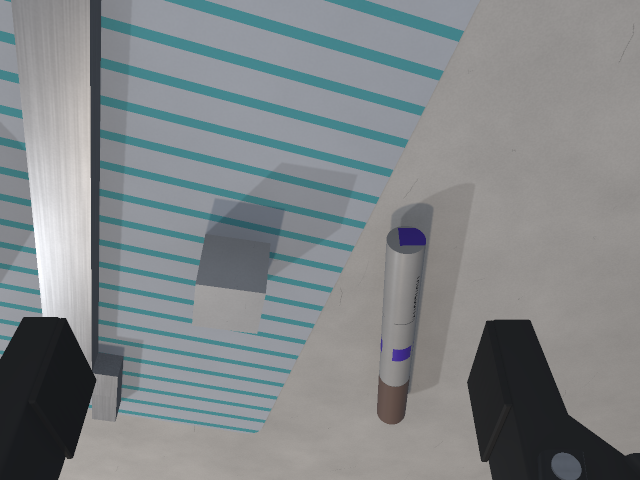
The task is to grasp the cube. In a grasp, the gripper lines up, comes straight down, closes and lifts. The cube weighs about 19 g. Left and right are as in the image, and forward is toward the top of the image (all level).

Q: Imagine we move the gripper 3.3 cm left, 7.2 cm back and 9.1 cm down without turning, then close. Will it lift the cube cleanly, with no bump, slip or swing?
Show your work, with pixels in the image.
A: Open fingertips: (114, 260) and (322, 261)
Their height above the table: 1.8 cm
Way in: clear.
The fingers overlap it by 0.9 cm from their tips.
Width at the pads: 2.7 cm
Once gripped, the pads press on it head-on.
Weight: about 19 g
Center of mass: (231, 284), 1.2 cm horizontally from the middle of where it's gripped
The pads can hold that.
Answer: Yes
